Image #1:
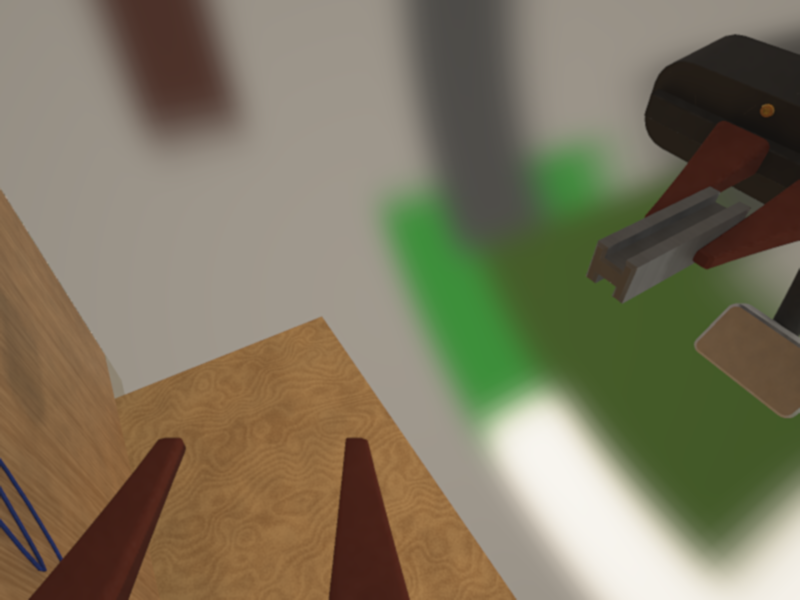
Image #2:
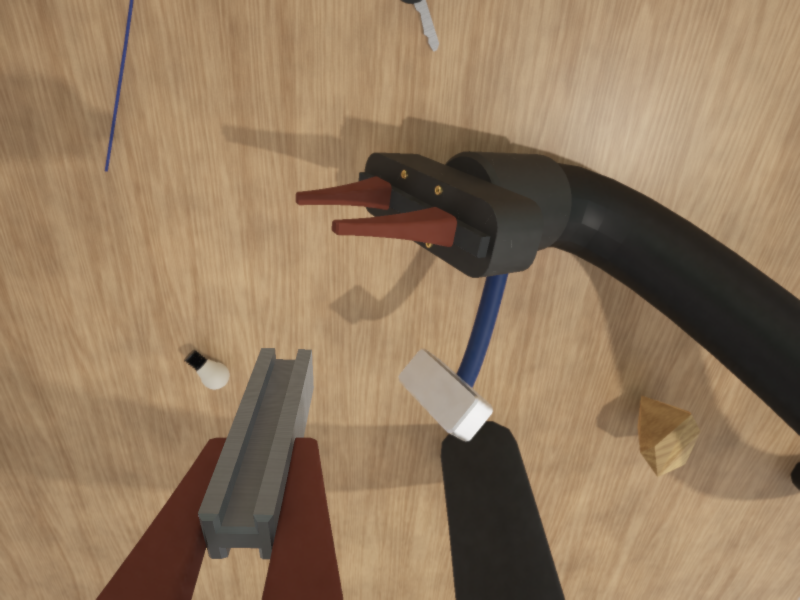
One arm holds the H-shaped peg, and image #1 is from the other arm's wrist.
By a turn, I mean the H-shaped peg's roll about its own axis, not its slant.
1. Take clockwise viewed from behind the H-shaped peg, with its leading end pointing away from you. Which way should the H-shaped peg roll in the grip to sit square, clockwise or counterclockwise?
Counterclockwise
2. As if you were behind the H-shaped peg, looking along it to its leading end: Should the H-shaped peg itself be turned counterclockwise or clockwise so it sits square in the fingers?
Counterclockwise
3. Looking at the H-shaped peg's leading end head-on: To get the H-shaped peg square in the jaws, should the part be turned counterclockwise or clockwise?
Clockwise
